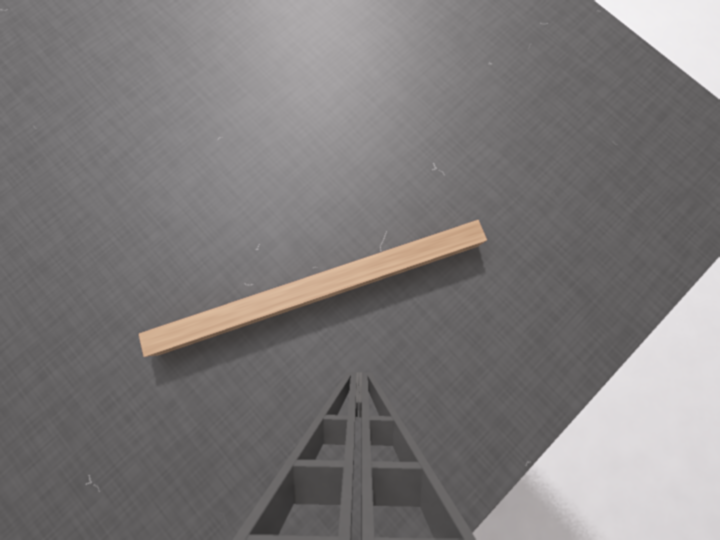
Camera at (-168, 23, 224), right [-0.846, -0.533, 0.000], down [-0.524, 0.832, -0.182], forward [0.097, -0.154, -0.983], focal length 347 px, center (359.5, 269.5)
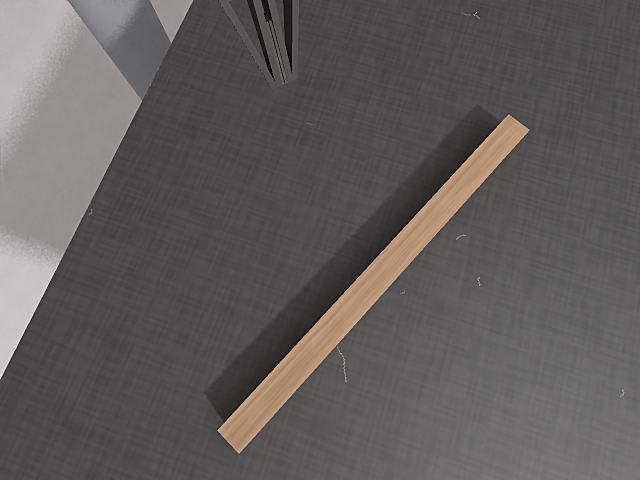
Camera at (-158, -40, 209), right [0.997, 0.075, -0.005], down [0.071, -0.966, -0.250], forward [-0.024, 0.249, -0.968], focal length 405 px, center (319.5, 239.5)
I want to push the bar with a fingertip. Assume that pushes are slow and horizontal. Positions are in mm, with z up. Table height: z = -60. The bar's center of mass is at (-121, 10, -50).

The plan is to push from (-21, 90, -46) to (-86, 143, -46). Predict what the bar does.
It slides, and turns counterclockwise by about 20° (seen from above).
